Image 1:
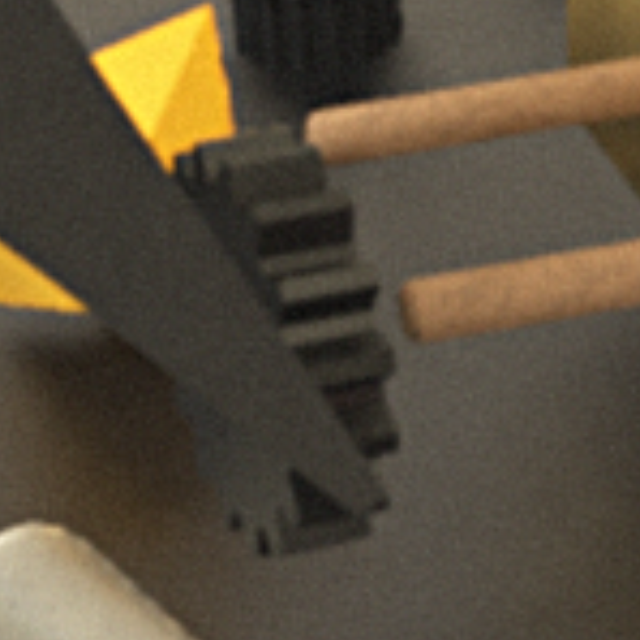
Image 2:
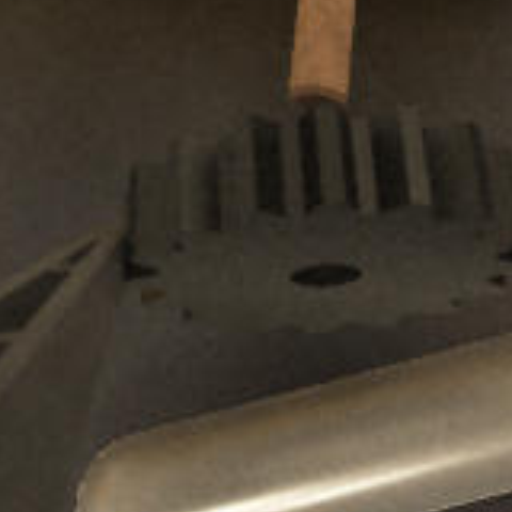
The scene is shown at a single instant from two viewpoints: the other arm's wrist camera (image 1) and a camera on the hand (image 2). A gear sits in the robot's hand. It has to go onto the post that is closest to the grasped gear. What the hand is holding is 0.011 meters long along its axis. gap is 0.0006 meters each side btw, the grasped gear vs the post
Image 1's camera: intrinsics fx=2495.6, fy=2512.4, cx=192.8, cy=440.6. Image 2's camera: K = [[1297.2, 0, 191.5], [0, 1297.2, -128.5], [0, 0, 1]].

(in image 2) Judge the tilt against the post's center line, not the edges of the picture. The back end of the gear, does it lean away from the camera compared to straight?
No
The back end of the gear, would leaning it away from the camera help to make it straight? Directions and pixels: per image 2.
Yes
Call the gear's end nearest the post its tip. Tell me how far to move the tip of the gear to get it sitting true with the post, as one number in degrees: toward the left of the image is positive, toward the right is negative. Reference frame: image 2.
-10°
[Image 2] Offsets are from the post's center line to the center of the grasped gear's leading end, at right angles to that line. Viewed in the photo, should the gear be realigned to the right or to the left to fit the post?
Left
